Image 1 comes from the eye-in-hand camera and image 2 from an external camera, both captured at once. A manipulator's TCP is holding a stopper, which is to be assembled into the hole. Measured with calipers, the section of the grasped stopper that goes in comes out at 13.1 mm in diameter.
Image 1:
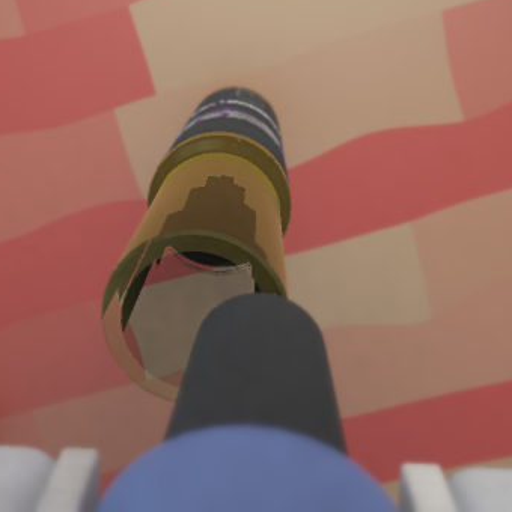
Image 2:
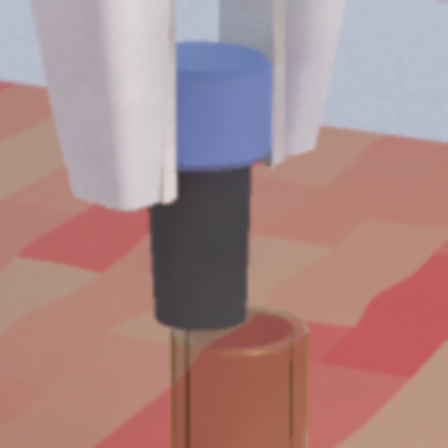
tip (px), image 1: (259, 353)
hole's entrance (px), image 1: (194, 321)
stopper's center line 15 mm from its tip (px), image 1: (253, 473)
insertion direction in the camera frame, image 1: [0.05, -0.21, 0.98]
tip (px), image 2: (200, 316)
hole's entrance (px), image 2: (239, 327)
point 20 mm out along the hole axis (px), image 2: (240, 180)
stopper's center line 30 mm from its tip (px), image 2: (197, 86)
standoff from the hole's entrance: 2.9 mm
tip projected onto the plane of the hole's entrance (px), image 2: (200, 337)
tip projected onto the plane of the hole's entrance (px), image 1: (259, 337)
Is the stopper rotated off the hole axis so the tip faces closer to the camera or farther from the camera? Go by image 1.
closer
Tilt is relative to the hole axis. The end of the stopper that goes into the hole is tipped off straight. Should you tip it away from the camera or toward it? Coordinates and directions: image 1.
away
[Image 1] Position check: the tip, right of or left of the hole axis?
right
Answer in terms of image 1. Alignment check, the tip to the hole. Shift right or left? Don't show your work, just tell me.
left
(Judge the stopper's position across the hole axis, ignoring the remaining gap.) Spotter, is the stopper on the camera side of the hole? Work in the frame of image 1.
No
